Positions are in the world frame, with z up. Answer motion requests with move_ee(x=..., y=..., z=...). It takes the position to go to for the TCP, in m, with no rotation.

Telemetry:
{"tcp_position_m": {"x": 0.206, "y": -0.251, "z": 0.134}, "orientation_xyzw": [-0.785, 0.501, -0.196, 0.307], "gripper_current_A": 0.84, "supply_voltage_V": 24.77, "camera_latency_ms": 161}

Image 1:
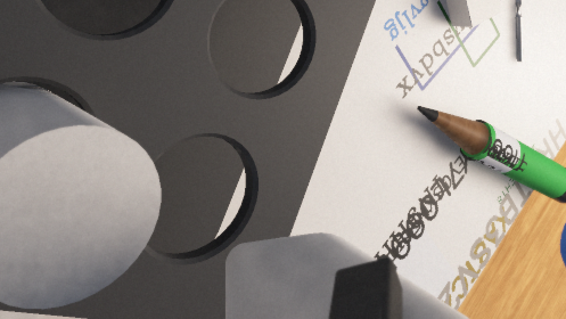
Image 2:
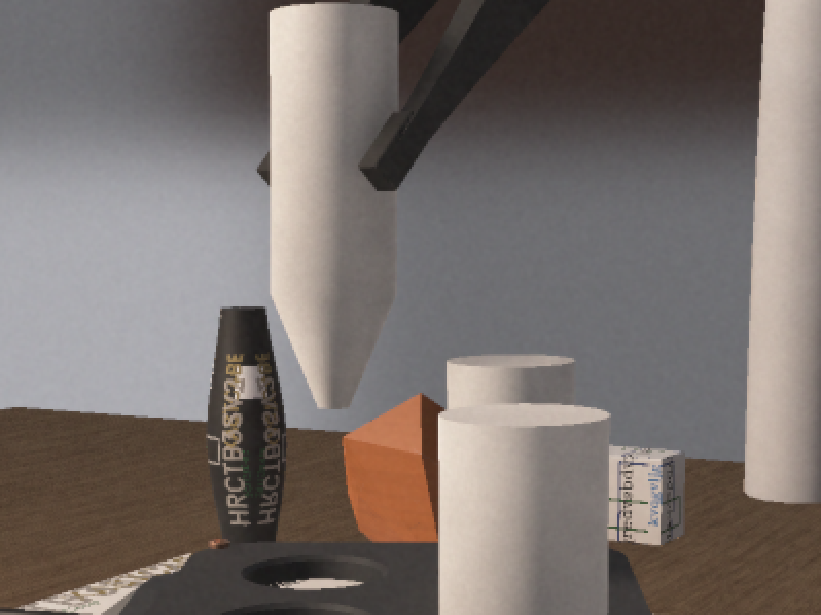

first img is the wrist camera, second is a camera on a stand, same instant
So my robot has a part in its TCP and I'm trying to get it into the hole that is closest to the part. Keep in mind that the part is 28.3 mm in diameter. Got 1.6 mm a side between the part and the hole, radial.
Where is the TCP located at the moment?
{"x": 0.206, "y": -0.251, "z": 0.134}
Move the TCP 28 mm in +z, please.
move_ee(x=0.206, y=-0.251, z=0.162)
